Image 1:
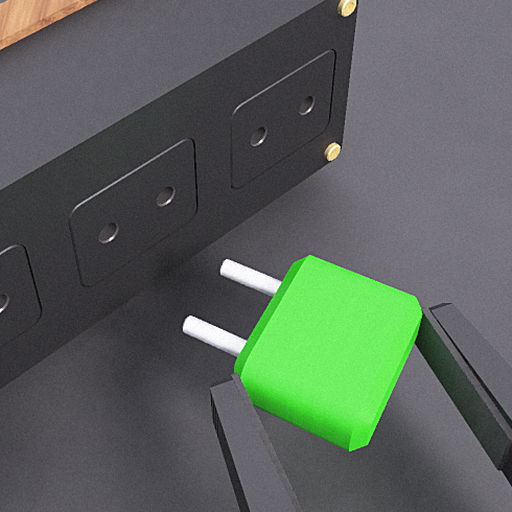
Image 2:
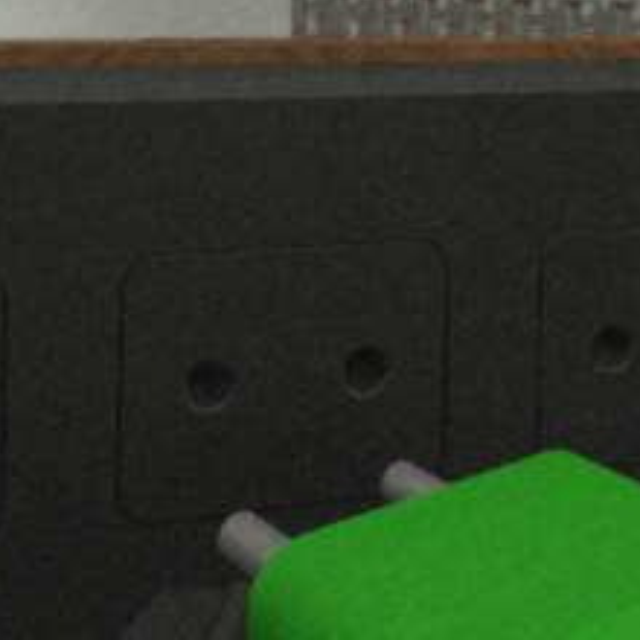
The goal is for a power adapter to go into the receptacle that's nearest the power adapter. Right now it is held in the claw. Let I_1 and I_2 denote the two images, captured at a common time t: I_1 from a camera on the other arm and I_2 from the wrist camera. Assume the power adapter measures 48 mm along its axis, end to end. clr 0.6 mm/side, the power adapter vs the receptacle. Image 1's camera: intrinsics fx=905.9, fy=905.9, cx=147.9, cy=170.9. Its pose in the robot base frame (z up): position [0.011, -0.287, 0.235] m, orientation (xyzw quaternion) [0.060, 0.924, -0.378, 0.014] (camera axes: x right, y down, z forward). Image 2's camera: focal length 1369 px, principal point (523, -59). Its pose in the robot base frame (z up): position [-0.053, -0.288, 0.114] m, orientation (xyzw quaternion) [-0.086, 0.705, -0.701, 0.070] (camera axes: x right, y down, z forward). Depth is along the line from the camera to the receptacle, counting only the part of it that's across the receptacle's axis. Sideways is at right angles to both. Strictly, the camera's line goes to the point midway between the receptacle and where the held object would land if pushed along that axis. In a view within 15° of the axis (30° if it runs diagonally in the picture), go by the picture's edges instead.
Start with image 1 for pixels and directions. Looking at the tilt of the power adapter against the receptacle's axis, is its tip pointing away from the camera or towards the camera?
Towards
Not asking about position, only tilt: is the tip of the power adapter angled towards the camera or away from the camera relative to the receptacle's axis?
Towards
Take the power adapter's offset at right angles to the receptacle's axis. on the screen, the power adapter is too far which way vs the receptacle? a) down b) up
a
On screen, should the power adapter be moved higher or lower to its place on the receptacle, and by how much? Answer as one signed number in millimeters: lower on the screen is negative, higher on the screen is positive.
+4 mm
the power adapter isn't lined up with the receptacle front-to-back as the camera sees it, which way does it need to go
forward, toward the camera
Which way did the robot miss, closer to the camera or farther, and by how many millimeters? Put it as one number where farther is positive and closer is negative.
+2 mm
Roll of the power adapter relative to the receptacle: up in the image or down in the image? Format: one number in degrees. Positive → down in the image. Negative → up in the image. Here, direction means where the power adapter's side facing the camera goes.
1
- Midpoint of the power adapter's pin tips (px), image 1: (204, 294)
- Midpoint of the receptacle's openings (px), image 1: (137, 214)
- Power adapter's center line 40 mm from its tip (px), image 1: (360, 361)
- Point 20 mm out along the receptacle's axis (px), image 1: (187, 259)
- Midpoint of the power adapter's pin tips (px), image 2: (319, 505)
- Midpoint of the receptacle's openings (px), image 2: (289, 378)
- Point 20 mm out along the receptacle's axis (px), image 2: (323, 436)
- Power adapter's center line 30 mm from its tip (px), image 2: (508, 625)
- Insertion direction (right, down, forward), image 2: [-0.35, -0.02, 0.94]
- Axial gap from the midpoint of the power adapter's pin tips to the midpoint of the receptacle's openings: 29 mm
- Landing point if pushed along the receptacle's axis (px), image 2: (271, 410)
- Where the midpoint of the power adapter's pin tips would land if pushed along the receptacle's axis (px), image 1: (132, 227)
